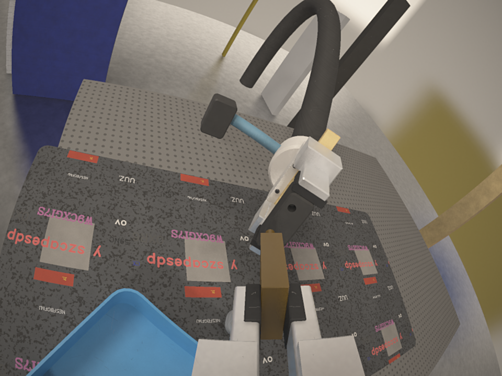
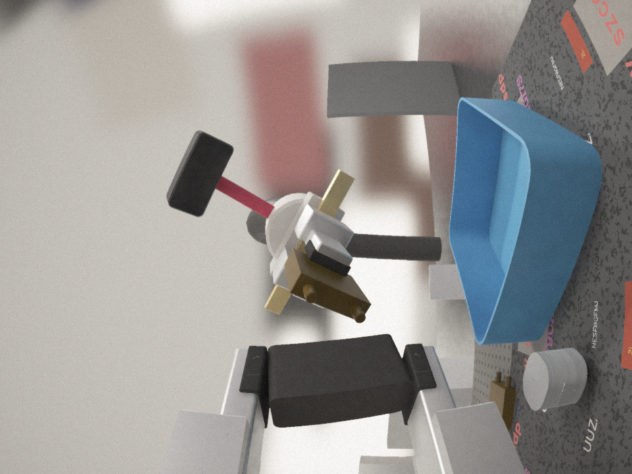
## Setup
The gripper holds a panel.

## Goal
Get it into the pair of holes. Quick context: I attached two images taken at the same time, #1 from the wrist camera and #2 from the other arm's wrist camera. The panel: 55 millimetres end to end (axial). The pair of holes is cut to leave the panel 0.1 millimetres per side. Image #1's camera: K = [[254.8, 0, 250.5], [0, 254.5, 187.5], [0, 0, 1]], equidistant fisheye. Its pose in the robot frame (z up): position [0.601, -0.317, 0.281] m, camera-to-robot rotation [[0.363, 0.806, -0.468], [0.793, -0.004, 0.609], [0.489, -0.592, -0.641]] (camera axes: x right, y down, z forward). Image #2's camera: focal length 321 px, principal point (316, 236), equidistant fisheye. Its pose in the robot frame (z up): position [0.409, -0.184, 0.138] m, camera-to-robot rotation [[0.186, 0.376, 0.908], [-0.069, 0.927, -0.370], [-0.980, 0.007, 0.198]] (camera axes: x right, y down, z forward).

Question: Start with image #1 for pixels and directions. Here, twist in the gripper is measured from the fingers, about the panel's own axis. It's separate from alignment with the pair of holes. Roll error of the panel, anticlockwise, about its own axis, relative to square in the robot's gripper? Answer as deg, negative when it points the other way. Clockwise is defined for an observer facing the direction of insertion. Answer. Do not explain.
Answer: 0
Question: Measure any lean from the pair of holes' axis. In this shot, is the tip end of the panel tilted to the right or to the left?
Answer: It's tilted to the left.
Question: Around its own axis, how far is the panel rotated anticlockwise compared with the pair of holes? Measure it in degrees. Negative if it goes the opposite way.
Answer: 30
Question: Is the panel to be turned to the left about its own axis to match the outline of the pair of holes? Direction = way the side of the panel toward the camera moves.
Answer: no
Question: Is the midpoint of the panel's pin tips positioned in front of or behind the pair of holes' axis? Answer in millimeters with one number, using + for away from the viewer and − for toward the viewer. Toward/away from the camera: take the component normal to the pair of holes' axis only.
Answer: 8.4
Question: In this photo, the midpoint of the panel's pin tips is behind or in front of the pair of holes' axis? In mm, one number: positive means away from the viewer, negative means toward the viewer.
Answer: 8.4
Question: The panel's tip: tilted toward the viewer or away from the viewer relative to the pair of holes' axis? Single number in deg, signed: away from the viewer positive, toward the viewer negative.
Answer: -3
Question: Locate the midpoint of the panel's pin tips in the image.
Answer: (269, 250)
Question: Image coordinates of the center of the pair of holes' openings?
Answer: (281, 222)
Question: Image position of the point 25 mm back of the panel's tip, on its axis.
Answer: (270, 276)
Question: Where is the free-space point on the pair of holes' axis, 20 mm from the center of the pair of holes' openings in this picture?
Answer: (278, 236)
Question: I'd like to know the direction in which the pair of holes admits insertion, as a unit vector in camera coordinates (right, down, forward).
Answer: [0.19, -0.33, 0.93]
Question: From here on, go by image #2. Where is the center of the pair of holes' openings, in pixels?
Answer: (327, 350)
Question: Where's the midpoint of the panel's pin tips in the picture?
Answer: (337, 309)
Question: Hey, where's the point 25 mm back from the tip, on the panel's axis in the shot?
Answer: (327, 288)
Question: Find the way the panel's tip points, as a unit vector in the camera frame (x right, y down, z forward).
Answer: [0.15, 0.25, -0.96]
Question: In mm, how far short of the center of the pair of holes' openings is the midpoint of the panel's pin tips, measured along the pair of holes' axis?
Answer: 26.4 mm
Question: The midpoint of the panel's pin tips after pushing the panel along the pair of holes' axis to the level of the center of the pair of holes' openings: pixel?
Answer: (348, 347)
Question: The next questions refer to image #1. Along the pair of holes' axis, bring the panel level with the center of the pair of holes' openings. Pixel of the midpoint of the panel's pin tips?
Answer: (273, 231)
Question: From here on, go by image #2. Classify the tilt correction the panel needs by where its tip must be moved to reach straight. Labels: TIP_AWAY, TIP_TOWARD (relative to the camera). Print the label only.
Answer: TIP_AWAY
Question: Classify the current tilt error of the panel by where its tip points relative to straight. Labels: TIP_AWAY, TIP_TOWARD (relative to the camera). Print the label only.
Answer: TIP_TOWARD
